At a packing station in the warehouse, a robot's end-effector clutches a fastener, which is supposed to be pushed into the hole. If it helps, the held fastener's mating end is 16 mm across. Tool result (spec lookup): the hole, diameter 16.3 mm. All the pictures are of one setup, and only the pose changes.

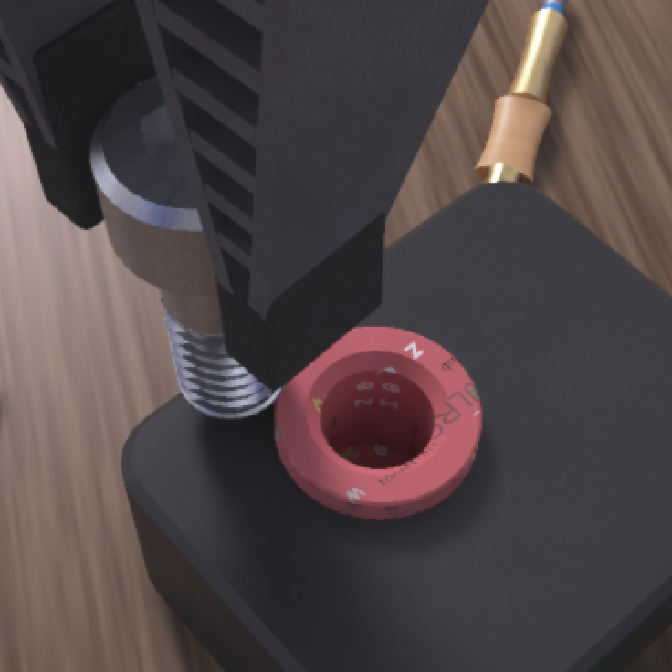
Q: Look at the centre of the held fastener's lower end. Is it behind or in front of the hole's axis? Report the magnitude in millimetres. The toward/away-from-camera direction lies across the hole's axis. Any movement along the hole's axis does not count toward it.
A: Behind, 5.3 mm
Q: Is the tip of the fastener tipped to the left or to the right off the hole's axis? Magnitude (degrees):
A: Right, 2 degrees
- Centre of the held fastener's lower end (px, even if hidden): (232, 375)
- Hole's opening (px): (378, 411)
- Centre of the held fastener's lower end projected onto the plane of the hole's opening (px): (232, 377)
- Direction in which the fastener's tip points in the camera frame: [0.04, 0.52, 0.85]

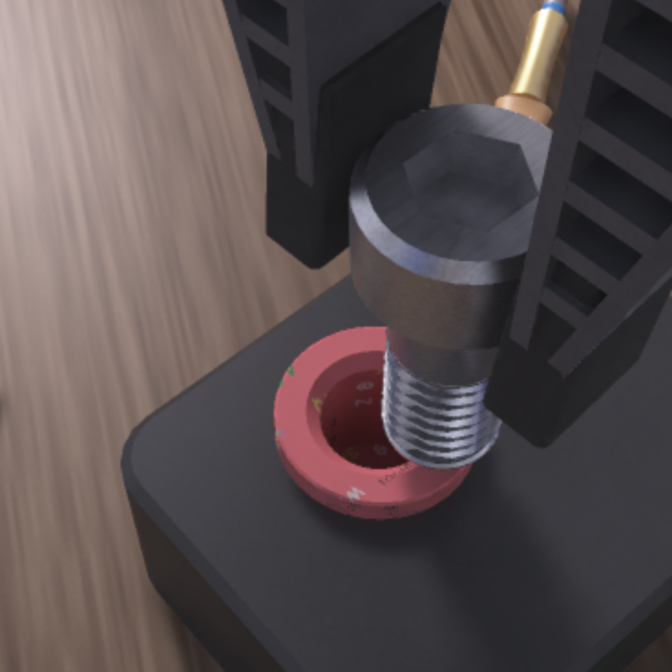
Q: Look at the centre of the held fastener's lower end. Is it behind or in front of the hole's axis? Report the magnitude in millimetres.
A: In front, 3.0 mm
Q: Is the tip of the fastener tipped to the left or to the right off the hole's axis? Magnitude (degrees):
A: Right, 2 degrees
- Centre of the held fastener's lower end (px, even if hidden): (440, 422)
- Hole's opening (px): (378, 411)
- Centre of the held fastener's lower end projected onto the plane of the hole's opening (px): (436, 439)
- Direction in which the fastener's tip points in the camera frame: [0.04, 0.52, 0.85]

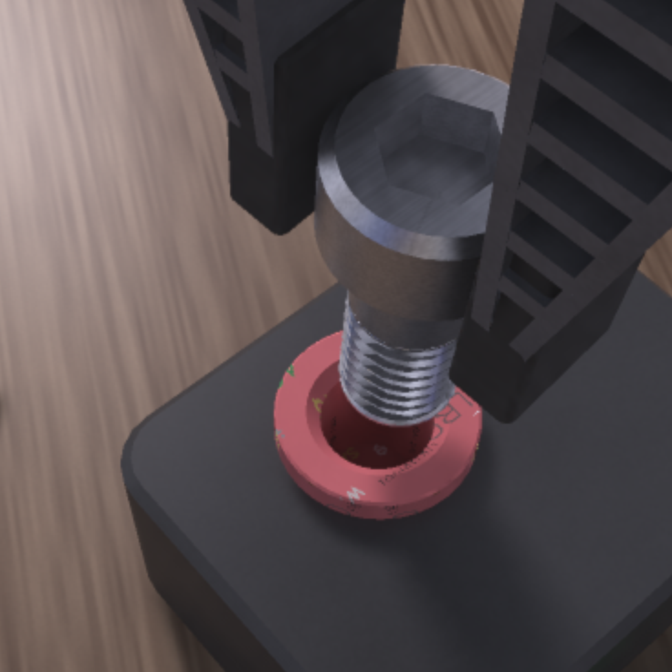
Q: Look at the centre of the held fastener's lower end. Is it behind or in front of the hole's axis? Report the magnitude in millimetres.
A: Behind, 0.4 mm
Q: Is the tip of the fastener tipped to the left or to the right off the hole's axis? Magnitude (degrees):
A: Left, 2 degrees
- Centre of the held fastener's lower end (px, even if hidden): (396, 376)
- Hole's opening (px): (378, 411)
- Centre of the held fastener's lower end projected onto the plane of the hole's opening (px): (392, 410)
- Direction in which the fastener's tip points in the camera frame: [-0.01, 0.44, 0.90]

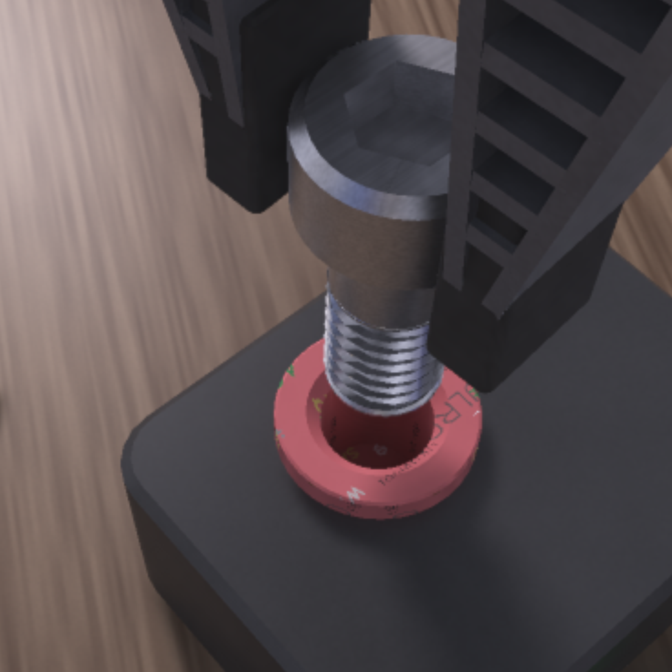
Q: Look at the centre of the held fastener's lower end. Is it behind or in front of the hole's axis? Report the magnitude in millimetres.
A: 0.0 mm
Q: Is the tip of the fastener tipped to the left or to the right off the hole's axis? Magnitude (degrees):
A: 0 degrees
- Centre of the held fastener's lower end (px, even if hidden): (383, 368)
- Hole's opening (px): (378, 411)
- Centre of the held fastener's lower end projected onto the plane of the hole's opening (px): (378, 411)
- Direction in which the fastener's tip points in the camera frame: [0.01, 0.49, 0.87]

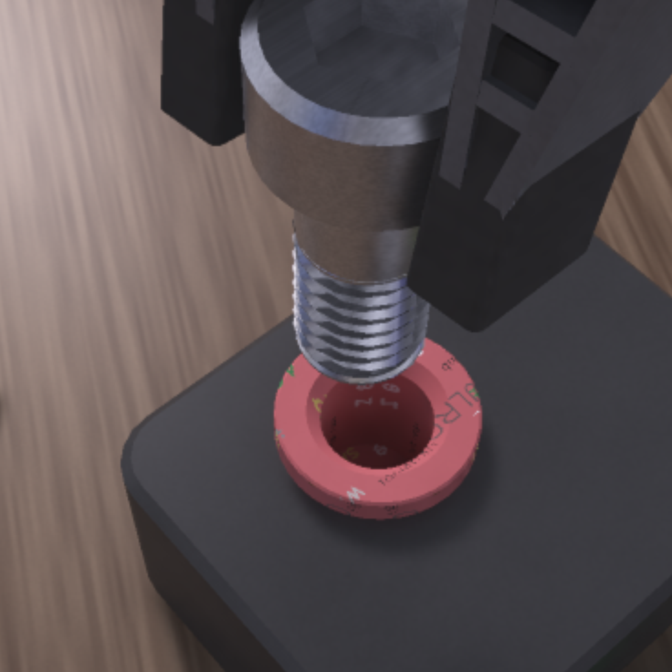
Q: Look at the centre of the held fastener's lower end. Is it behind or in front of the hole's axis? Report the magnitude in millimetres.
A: In front, 4.8 mm
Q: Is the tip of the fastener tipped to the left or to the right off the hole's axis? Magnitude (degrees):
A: 0 degrees
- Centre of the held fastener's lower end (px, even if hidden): (359, 332)
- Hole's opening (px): (378, 411)
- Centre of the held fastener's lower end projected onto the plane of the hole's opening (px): (351, 438)
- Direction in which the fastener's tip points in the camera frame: [0.02, 0.50, 0.87]

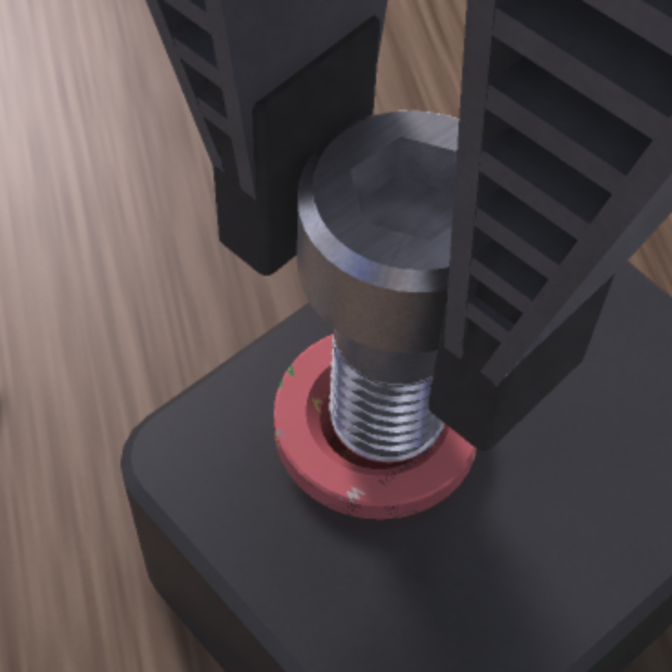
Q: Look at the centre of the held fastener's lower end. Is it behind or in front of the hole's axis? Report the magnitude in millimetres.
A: In front, 1.6 mm
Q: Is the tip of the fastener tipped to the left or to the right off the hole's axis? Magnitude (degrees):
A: 0 degrees
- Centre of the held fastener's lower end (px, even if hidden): (386, 414)
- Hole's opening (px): (378, 411)
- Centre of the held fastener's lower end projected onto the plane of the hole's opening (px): (385, 422)
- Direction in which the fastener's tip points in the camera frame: [0.01, 0.49, 0.87]

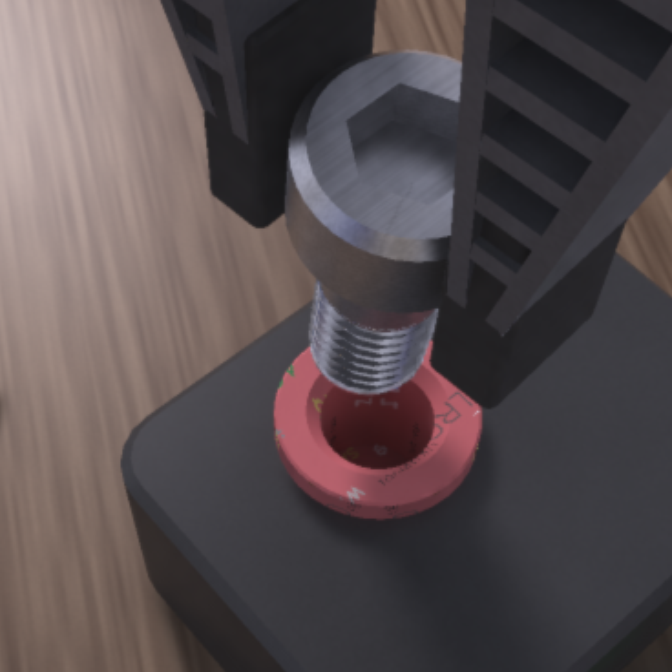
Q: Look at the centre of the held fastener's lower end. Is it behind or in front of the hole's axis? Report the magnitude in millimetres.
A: Behind, 4.1 mm
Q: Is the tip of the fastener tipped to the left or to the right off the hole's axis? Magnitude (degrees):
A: Left, 4 degrees
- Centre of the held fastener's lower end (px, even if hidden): (366, 343)
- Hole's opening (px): (378, 411)
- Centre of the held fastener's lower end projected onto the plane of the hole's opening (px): (362, 384)
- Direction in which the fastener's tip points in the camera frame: [-0.04, 0.35, 0.93]

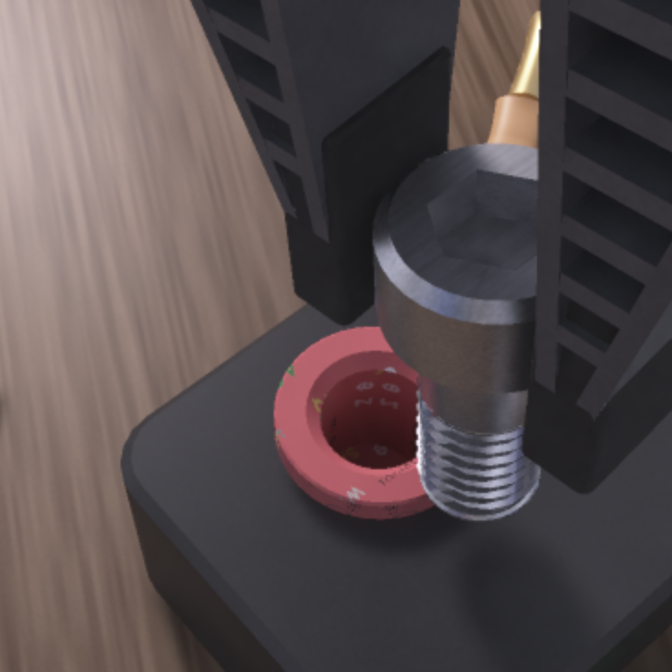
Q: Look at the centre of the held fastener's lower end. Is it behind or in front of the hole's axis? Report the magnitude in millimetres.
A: In front, 9.6 mm
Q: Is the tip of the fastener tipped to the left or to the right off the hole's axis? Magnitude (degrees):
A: Right, 6 degrees
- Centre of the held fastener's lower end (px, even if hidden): (478, 473)
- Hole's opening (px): (378, 411)
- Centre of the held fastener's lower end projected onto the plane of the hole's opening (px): (473, 491)
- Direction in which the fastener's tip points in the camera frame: [0.09, 0.57, 0.82]
